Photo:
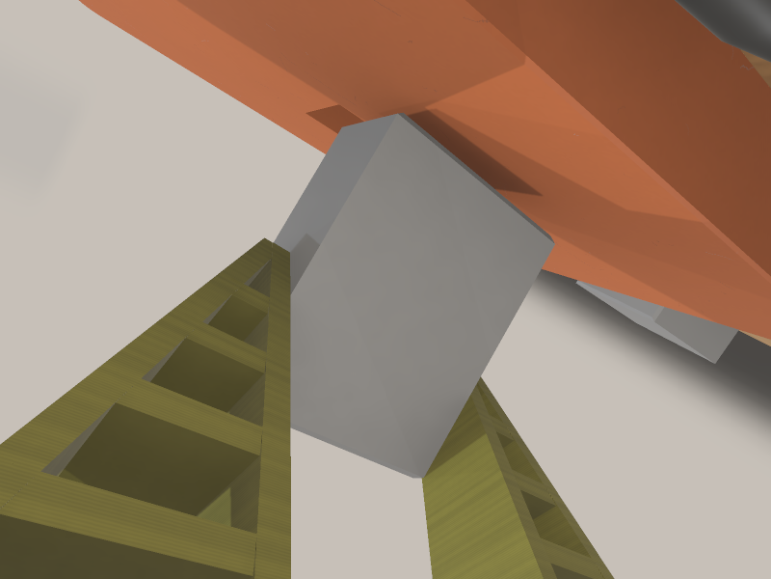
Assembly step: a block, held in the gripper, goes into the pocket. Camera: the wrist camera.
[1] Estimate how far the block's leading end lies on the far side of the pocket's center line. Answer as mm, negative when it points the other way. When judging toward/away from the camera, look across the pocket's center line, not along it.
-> -25

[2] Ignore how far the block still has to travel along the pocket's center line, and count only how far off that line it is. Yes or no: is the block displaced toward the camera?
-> Yes

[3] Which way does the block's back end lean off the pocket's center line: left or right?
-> left

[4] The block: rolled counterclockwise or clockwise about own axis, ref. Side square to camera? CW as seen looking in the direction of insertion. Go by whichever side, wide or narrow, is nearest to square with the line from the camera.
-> clockwise

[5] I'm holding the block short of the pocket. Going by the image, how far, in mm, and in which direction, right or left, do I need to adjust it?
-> 11 mm, left

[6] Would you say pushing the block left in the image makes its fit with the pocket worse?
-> No

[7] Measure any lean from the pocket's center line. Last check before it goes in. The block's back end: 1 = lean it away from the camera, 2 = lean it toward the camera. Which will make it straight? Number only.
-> 1

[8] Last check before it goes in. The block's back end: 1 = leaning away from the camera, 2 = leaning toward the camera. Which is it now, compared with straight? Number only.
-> 2
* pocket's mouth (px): (393, 156)
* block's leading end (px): (449, 179)
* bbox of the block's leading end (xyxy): [351, 112, 550, 235]
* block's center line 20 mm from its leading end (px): (388, 284)
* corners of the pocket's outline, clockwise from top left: (305, 112), (339, 104), (484, 202), (431, 194)
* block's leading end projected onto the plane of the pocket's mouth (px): (460, 158)
